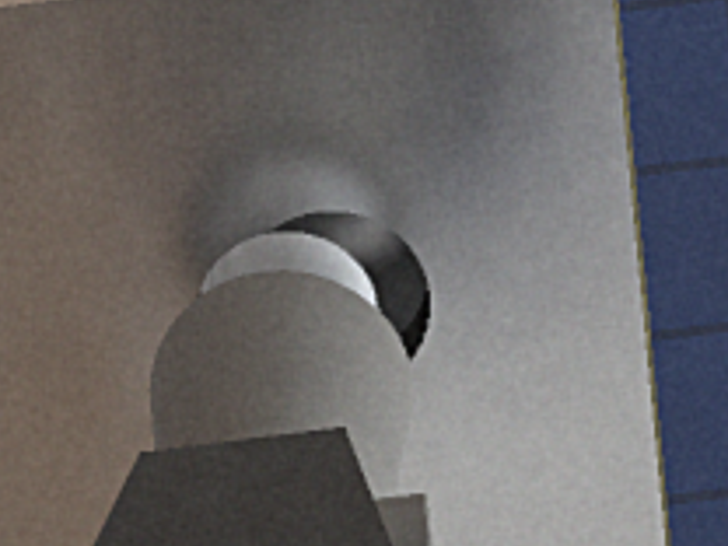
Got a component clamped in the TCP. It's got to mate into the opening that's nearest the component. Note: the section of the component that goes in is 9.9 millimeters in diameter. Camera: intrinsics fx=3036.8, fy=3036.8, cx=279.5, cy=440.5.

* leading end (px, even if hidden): [287, 316]
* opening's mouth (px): [331, 305]
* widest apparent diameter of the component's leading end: 175 px
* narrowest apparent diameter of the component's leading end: 163 px
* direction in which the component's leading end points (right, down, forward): [0.03, -0.37, 0.93]
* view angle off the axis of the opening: 19 degrees
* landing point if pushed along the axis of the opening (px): [287, 311]
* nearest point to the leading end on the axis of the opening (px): [331, 310]
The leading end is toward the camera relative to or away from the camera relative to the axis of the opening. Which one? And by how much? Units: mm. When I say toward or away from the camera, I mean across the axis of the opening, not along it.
away, 0.5 mm
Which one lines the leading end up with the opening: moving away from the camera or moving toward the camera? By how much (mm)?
toward, 0.5 mm
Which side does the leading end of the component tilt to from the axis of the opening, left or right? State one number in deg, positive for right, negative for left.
0
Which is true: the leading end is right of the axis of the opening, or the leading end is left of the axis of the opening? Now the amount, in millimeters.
left, 2.4 mm
